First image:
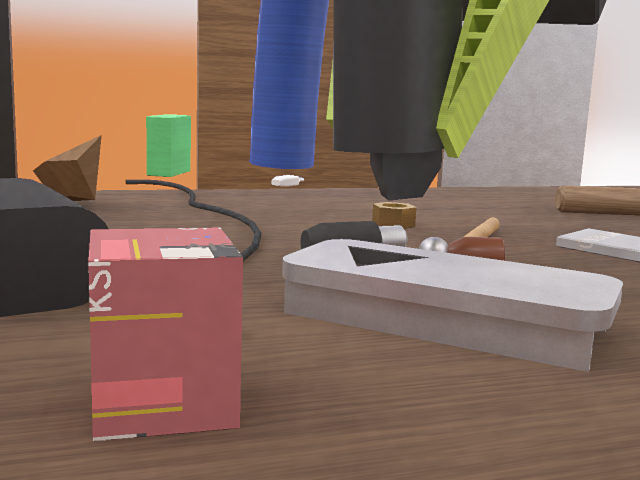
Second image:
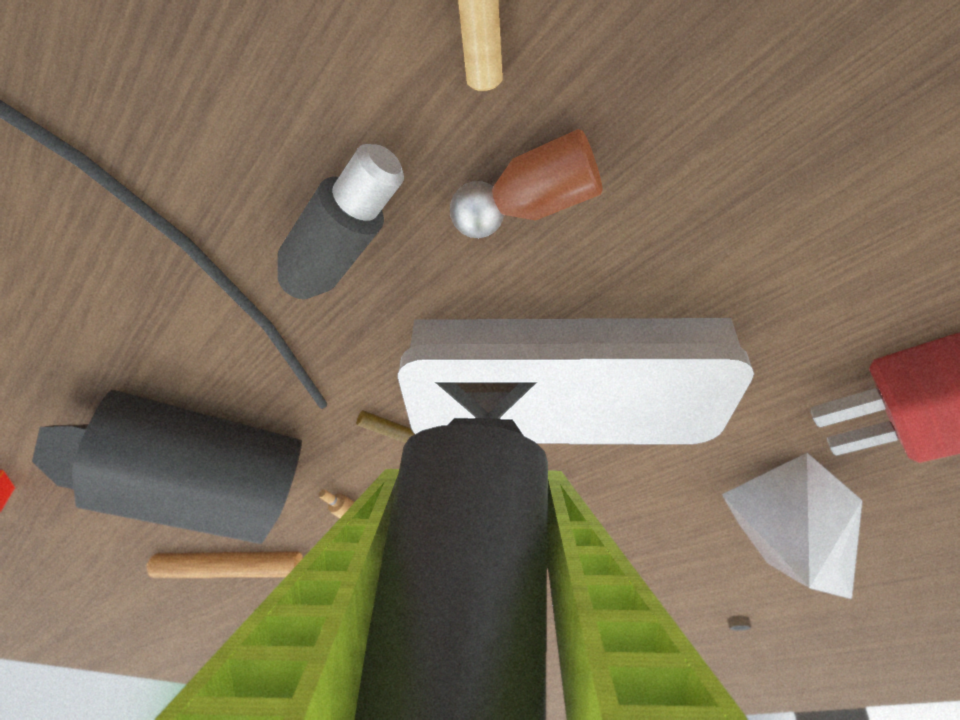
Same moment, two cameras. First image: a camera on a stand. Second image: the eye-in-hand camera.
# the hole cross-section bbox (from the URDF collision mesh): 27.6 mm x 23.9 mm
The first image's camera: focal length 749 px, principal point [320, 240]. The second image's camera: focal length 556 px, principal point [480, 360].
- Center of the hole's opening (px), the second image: [486, 399]
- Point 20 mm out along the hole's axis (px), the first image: [381, 193]
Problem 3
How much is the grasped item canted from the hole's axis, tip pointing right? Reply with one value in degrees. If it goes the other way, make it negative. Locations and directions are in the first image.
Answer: 2
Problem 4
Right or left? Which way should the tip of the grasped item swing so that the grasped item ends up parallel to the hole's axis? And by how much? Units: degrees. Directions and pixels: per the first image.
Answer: 2° left
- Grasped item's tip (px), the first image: [397, 197]
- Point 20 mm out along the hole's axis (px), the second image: [484, 461]
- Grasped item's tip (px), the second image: [484, 427]
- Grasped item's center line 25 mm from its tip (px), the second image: [476, 523]
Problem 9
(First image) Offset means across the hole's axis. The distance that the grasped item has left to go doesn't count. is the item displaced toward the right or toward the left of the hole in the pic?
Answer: toward the right
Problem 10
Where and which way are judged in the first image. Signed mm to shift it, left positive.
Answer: 5 mm
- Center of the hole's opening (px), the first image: [378, 256]
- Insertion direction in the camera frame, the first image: [-0.04, 0.98, 0.21]
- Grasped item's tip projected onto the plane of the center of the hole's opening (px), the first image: [394, 249]
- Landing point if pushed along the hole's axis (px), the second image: [486, 372]
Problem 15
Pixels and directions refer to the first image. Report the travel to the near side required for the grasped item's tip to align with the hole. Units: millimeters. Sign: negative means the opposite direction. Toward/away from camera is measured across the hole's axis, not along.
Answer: 12
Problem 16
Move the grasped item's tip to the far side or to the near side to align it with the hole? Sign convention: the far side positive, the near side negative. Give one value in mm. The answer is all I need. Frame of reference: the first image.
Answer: -12
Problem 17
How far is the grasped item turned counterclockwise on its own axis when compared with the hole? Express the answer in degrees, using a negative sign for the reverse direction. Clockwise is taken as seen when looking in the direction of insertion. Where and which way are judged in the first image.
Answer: 1
